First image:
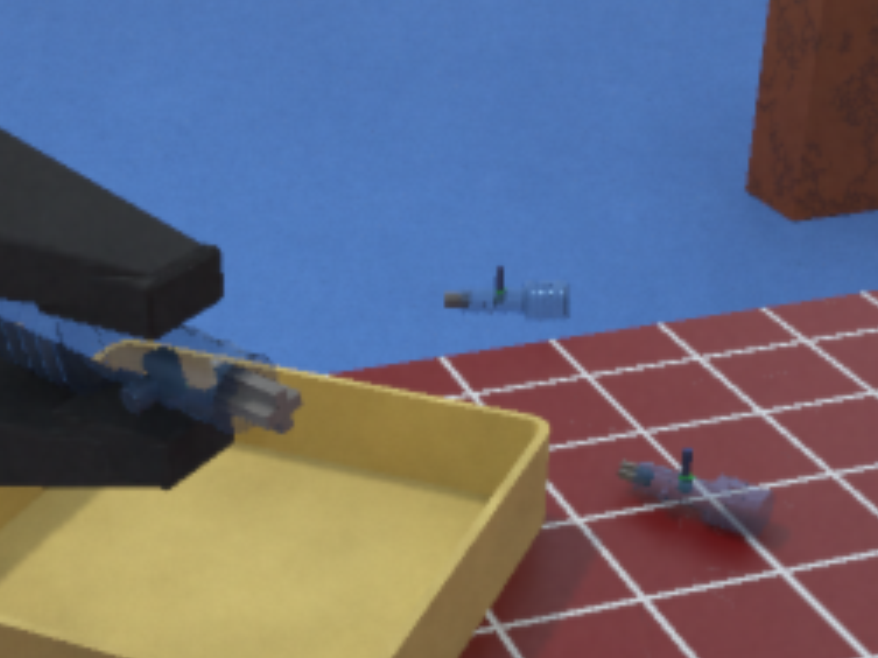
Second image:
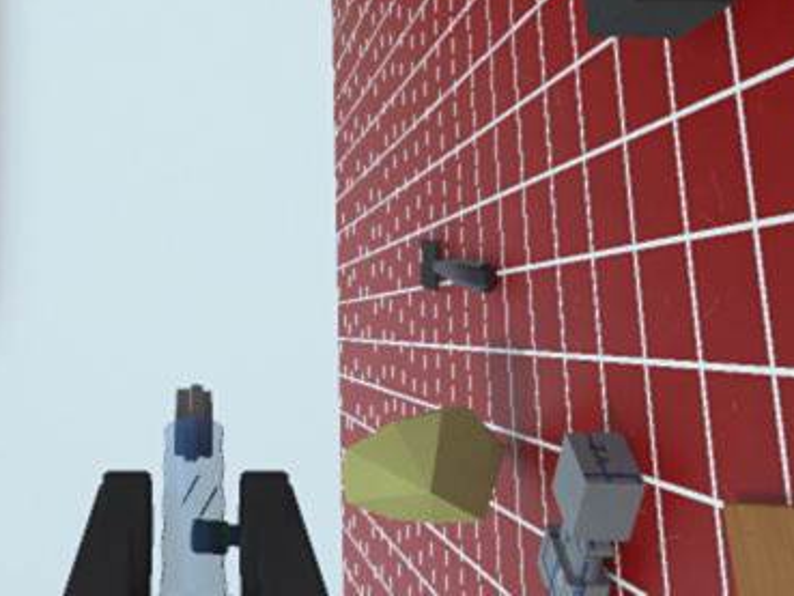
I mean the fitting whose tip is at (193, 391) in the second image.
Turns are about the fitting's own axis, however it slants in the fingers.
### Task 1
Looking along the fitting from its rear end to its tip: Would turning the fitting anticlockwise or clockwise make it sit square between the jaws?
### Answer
Anticlockwise
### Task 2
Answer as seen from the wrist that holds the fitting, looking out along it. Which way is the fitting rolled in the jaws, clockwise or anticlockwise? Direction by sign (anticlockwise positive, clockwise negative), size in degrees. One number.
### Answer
-12
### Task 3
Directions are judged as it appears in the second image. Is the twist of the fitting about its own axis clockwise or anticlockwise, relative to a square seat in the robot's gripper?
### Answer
Clockwise
